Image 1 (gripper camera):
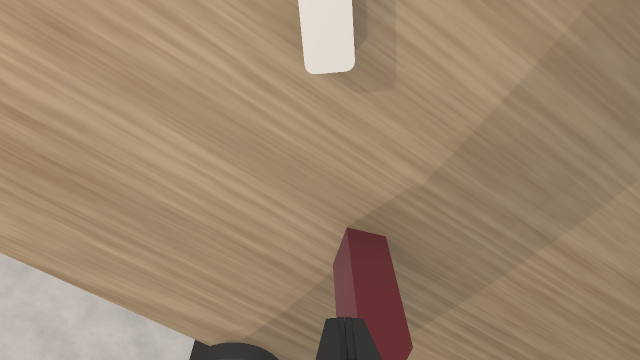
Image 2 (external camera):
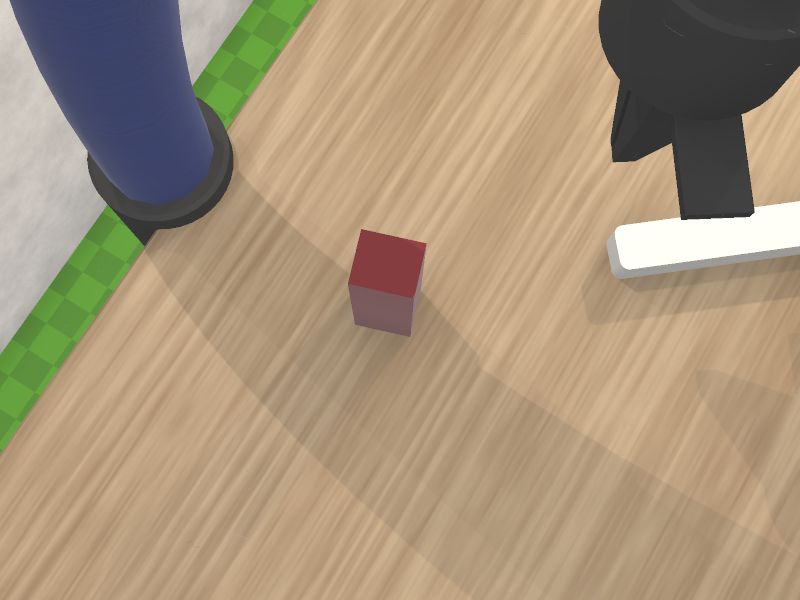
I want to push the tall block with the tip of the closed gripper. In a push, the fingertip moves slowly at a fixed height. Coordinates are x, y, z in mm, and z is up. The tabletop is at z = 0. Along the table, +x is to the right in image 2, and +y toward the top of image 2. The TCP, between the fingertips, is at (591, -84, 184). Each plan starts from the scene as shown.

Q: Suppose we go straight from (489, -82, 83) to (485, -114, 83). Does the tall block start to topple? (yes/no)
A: yes

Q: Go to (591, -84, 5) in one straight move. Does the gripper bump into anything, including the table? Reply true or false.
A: false
